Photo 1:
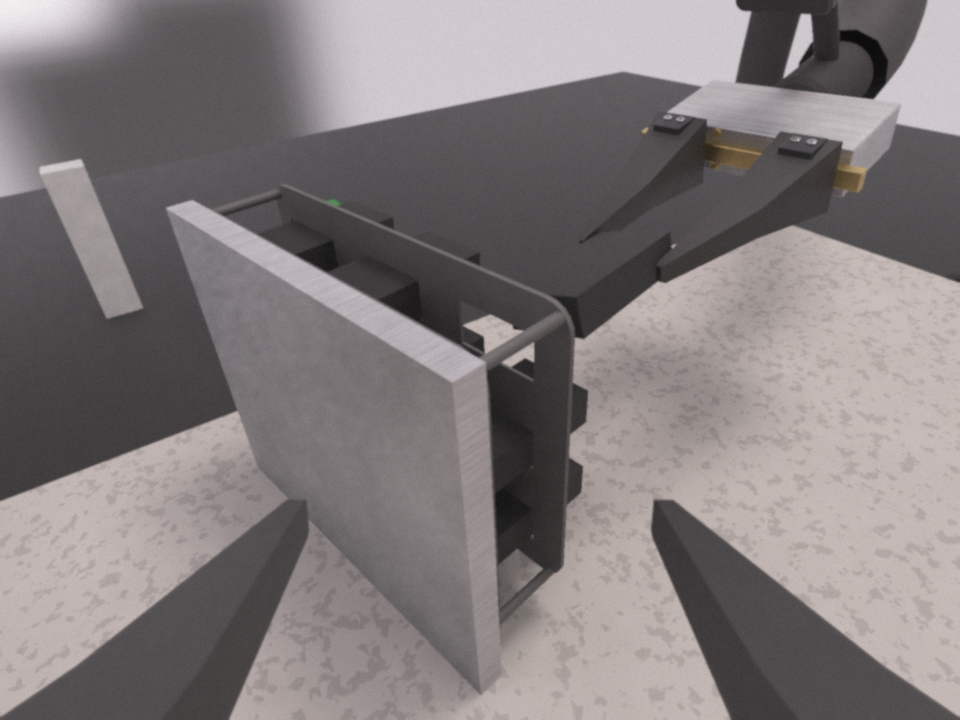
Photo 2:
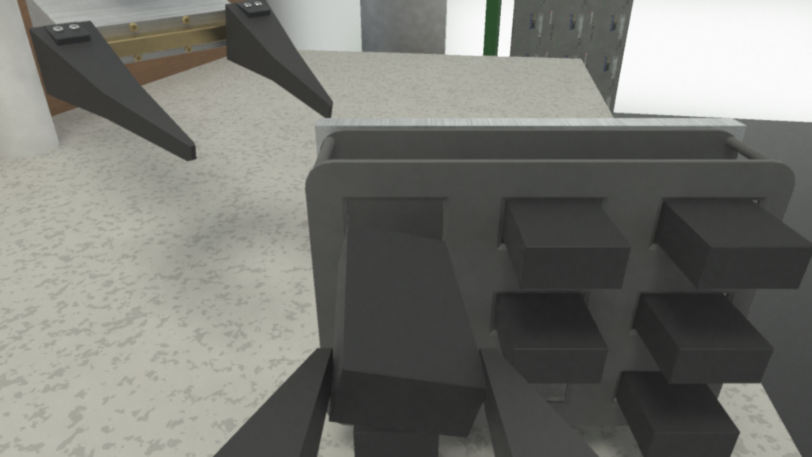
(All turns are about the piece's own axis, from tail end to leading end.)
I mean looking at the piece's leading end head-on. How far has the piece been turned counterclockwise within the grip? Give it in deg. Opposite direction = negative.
14
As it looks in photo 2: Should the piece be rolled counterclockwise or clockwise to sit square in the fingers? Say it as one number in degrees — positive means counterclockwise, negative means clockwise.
14
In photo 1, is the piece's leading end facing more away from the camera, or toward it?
Toward
